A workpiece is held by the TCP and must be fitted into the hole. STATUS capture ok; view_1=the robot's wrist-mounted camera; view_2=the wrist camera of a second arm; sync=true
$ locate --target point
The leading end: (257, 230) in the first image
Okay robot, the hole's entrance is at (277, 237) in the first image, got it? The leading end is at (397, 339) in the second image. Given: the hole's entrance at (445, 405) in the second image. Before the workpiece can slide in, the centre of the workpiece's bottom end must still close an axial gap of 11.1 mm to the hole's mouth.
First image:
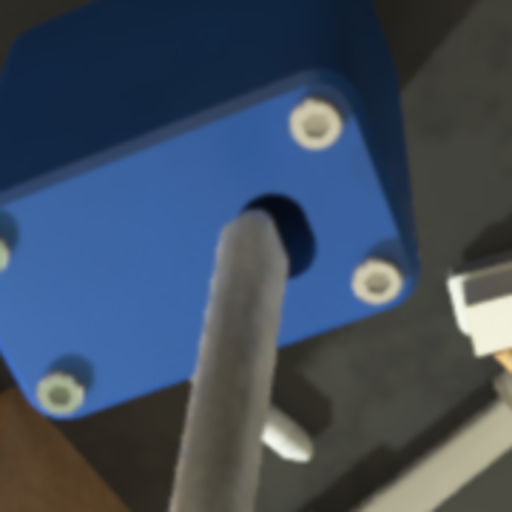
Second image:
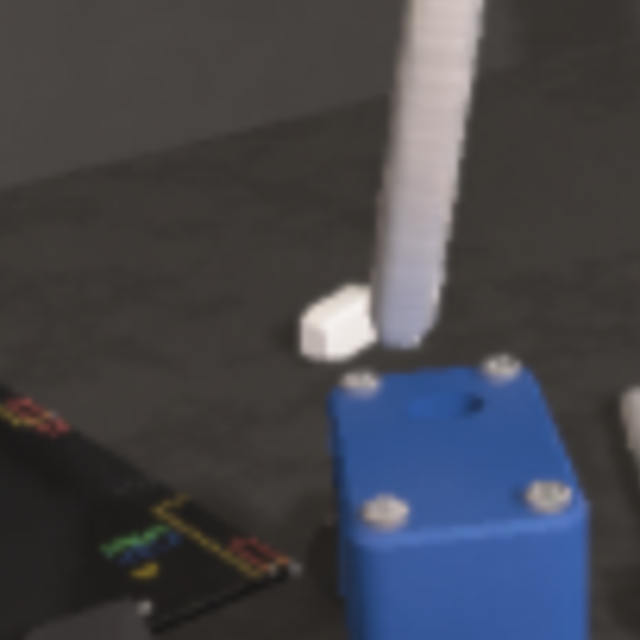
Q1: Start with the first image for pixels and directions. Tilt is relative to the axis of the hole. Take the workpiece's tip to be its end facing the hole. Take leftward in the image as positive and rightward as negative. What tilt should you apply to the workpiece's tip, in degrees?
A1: 5°
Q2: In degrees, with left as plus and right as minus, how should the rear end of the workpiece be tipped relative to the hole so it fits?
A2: -5°
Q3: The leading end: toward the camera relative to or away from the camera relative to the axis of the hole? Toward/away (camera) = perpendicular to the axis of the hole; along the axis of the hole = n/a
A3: Toward
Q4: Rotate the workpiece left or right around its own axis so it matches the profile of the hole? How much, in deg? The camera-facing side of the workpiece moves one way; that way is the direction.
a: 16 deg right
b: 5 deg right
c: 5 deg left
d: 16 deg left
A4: c
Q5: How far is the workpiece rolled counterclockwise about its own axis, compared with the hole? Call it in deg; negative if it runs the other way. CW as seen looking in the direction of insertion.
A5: -5
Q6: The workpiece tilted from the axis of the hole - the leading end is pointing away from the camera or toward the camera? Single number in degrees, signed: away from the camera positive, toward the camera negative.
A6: -13
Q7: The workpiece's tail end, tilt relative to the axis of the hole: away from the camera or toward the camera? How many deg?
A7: Away, 13 deg
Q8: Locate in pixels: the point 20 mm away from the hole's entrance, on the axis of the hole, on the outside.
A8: (275, 316)
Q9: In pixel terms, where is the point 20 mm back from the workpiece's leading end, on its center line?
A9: (238, 347)
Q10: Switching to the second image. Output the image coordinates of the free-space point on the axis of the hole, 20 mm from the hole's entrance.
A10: (439, 276)
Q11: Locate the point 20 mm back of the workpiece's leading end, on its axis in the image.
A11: (415, 211)
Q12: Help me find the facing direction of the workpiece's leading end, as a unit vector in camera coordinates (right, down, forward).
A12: [-0.09, 0.72, 0.69]
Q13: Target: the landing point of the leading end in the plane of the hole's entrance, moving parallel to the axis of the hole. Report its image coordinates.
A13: (401, 409)
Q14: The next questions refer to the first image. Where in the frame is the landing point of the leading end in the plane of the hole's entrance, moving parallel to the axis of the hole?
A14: (259, 189)
